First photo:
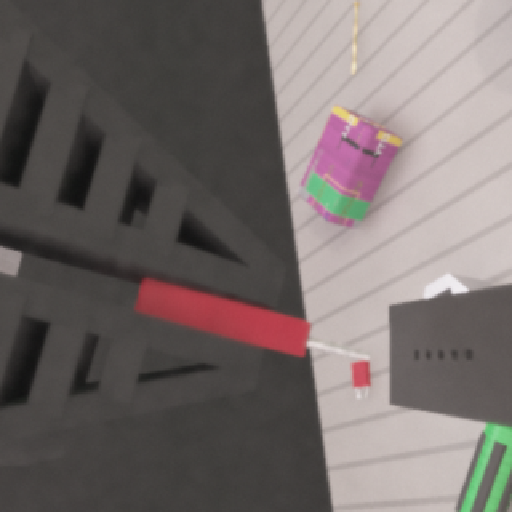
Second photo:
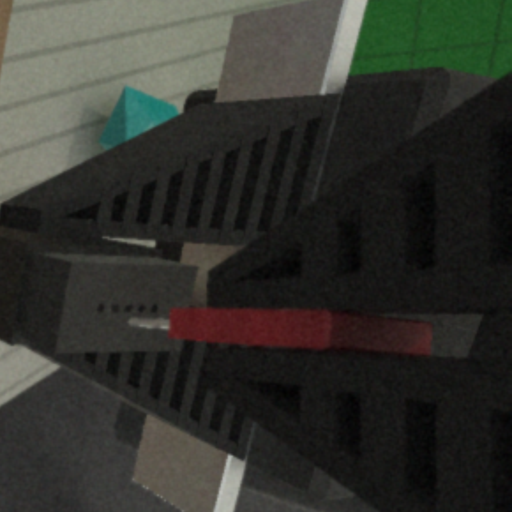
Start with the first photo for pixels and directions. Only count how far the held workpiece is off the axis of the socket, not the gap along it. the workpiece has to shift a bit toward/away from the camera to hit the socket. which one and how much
toward, 3.6 mm
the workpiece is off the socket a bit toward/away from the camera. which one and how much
away, 3.6 mm
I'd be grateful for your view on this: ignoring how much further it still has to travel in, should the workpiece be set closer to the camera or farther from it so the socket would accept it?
closer
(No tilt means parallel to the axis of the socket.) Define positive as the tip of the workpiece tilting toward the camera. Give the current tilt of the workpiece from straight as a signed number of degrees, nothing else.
3
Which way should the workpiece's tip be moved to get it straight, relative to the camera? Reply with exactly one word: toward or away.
away
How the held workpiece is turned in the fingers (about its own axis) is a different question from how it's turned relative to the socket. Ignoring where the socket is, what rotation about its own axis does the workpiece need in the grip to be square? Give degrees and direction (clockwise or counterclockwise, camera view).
3° counterclockwise
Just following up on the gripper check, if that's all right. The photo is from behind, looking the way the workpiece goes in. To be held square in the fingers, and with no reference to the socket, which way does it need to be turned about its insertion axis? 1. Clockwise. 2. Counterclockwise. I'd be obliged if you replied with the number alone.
2
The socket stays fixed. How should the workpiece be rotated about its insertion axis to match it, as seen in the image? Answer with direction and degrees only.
counterclockwise 4 degrees
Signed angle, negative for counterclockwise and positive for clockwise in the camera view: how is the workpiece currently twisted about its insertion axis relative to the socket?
4°
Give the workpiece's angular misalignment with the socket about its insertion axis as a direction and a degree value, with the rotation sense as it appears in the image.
clockwise 4 deg
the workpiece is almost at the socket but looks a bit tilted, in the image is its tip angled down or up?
its tip is angled down.
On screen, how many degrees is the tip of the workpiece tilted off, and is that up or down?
13°, down
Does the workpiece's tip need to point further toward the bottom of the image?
No
